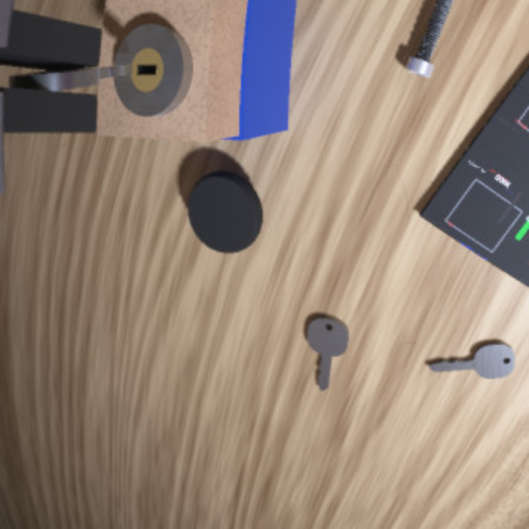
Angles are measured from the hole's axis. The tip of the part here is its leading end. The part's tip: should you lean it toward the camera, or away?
toward
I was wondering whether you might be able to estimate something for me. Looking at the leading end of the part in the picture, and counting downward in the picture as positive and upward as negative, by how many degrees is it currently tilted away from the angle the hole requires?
-6.2°
